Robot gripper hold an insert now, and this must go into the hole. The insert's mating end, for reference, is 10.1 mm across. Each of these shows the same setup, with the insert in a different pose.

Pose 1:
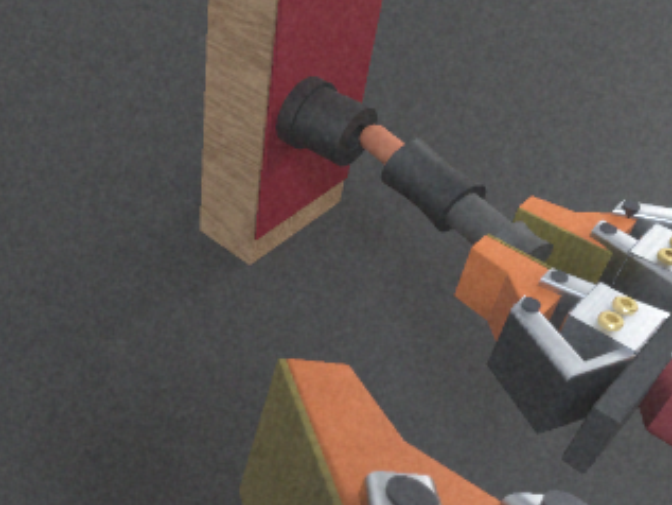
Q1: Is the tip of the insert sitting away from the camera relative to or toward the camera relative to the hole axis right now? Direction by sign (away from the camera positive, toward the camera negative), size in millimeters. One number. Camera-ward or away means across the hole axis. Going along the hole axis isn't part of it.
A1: 4.5
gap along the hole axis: 1.0 mm

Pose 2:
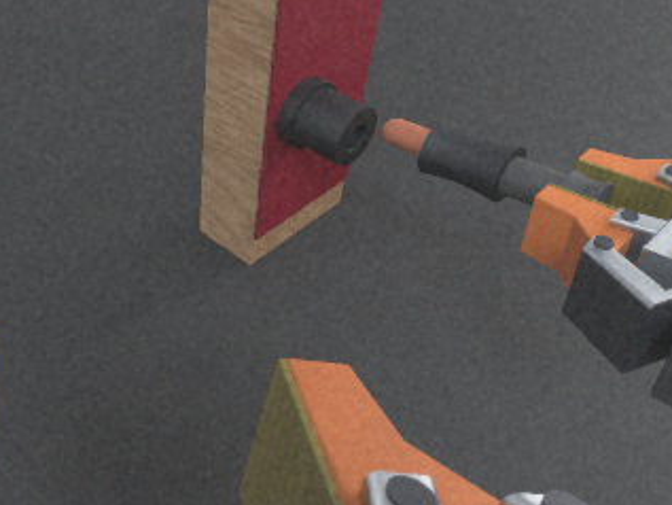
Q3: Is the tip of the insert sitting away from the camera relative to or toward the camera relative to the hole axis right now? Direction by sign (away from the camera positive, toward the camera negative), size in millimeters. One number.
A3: 9.2
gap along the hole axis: 4.9 mm

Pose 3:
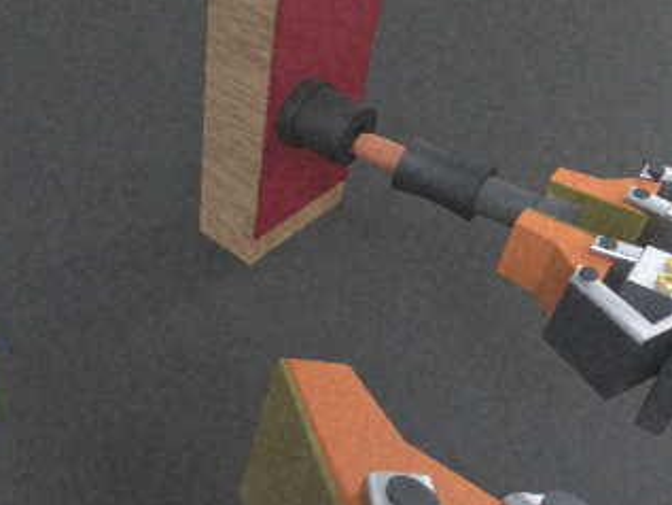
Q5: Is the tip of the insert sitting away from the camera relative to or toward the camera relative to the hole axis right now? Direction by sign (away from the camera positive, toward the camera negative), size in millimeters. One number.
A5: -0.1
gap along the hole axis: 1.9 mm

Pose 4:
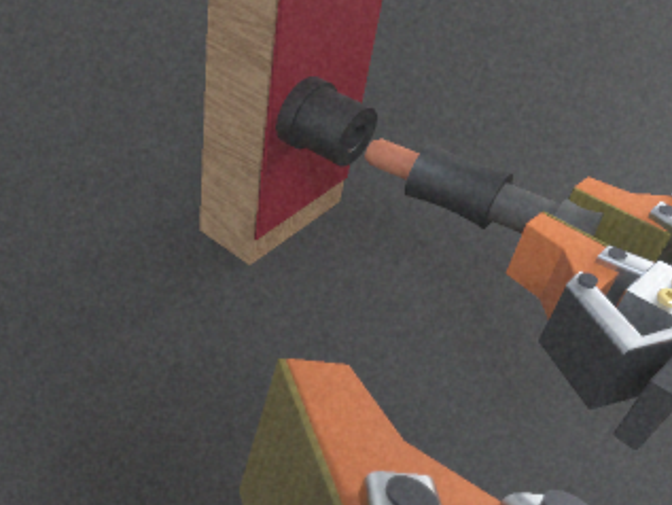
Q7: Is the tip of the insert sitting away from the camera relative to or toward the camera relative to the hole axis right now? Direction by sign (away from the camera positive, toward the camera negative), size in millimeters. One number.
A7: -1.1
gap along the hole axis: 7.5 mm

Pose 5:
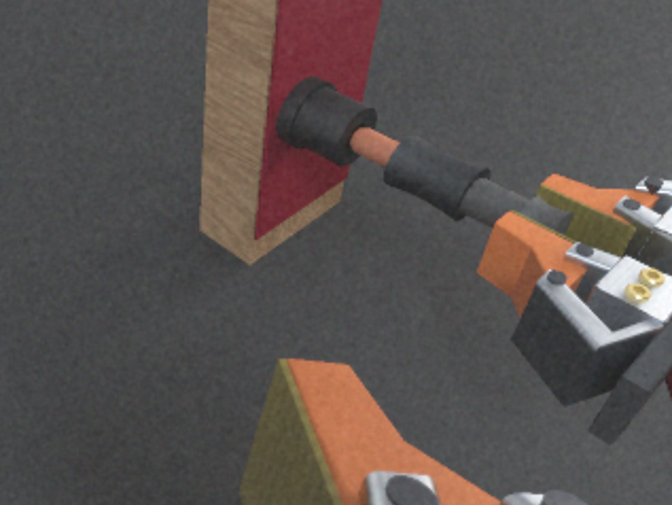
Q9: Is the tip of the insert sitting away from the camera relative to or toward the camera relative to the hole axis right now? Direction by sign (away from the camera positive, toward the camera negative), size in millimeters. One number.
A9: 0.0
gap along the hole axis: 0.2 mm

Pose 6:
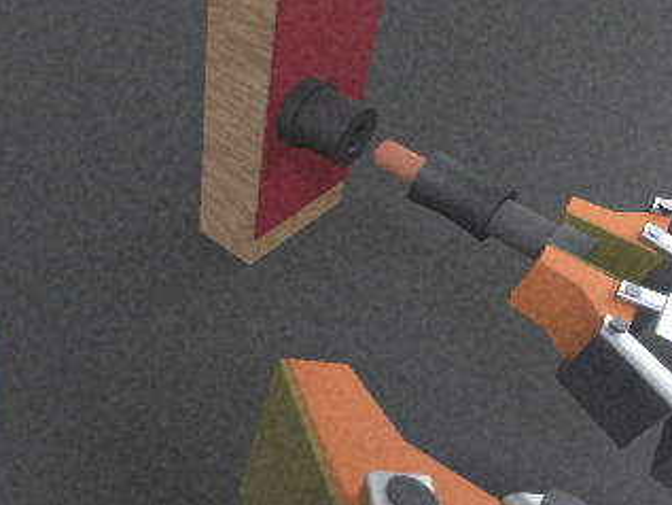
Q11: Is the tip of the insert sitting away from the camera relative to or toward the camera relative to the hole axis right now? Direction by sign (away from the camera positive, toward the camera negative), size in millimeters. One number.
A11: 1.8
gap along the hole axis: 9.5 mm
